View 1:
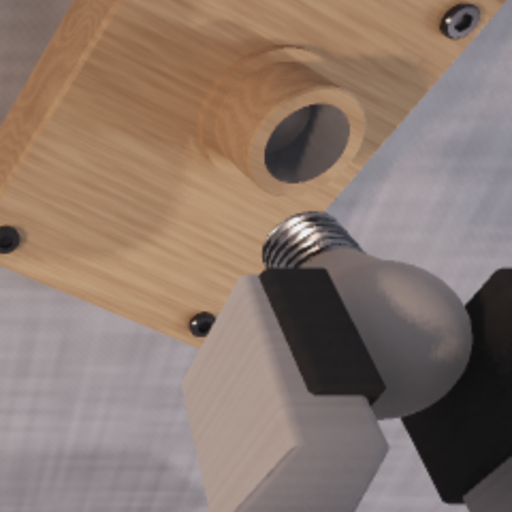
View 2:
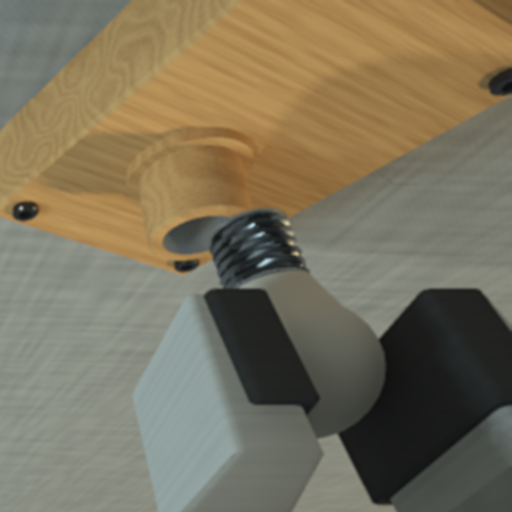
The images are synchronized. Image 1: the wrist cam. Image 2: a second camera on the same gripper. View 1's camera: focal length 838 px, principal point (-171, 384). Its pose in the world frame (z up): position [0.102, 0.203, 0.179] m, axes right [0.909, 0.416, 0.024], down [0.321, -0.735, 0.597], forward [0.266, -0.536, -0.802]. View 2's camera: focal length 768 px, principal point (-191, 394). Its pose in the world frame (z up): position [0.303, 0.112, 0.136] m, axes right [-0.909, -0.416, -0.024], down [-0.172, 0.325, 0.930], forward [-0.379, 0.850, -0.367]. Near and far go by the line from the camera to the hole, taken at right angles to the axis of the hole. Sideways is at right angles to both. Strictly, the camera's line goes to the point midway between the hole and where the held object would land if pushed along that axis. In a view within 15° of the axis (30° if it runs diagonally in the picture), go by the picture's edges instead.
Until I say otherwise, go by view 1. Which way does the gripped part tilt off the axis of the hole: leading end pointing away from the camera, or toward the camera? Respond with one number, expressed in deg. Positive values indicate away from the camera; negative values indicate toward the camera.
+2.3
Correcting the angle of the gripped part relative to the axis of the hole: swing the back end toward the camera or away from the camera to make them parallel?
Away
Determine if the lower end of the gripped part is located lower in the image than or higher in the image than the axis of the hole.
Lower
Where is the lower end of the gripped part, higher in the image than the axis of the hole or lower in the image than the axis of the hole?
Lower
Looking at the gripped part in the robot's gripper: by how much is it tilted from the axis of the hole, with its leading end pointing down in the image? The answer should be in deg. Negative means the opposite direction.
-5.1
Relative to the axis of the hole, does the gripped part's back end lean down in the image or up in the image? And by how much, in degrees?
Down, 5.1°
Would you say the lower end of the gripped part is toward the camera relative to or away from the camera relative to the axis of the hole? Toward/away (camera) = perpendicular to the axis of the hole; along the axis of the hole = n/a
Away
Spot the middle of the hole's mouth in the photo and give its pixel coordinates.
(306, 144)
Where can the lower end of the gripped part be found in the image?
(300, 243)
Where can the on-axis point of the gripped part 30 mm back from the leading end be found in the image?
(387, 362)
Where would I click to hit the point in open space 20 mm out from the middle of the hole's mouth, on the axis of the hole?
(378, 199)
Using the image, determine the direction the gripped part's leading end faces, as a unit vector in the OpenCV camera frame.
[0.06, -0.64, 0.77]
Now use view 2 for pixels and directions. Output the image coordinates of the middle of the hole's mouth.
(200, 235)
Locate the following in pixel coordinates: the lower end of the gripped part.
(245, 228)
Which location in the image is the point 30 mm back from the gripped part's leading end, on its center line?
(306, 398)
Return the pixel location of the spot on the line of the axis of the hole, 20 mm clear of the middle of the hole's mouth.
(219, 335)
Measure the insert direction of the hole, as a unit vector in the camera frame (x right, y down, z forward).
[0.02, -0.93, 0.37]
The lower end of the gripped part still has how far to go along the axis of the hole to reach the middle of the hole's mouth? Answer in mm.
7.3 mm
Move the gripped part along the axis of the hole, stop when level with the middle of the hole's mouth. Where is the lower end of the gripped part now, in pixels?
(237, 191)
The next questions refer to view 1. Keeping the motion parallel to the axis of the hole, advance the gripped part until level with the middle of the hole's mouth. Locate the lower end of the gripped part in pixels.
(279, 223)
